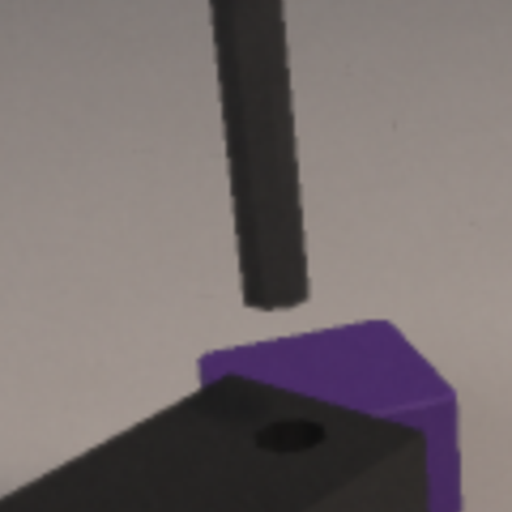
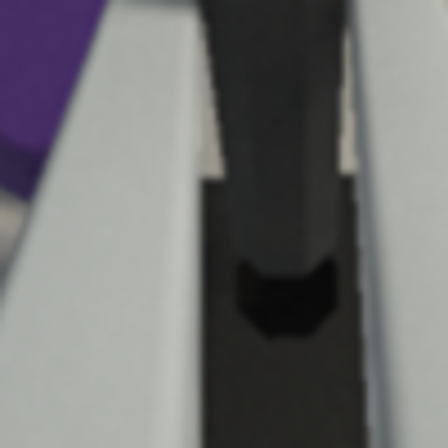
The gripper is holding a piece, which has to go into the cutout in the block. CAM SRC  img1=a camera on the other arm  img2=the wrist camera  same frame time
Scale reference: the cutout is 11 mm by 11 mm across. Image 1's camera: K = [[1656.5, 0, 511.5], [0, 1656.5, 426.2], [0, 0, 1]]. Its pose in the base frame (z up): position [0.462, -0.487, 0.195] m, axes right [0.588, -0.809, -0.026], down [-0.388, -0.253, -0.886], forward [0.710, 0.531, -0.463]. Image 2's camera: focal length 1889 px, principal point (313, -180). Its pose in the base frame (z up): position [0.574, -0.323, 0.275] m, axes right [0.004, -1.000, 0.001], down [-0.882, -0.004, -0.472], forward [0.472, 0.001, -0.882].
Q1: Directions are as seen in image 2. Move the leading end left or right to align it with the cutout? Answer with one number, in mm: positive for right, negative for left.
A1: 0.0
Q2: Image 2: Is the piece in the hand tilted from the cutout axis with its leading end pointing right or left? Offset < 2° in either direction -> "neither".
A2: neither
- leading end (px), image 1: (276, 297)
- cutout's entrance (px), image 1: (290, 435)
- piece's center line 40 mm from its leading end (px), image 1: (249, 32)
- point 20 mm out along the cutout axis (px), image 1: (278, 319)
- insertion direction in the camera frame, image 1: [0.03, 0.89, 0.46]
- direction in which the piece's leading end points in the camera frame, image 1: [0.03, 0.89, 0.46]
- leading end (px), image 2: (284, 223)
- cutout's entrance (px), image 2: (287, 286)
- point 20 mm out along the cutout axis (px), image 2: (284, 234)
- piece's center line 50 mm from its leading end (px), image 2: (275, 29)
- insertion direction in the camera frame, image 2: [0.00, 0.47, 0.88]
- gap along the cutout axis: 23.7 mm
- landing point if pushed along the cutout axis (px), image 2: (287, 286)
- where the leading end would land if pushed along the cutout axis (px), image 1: (290, 436)
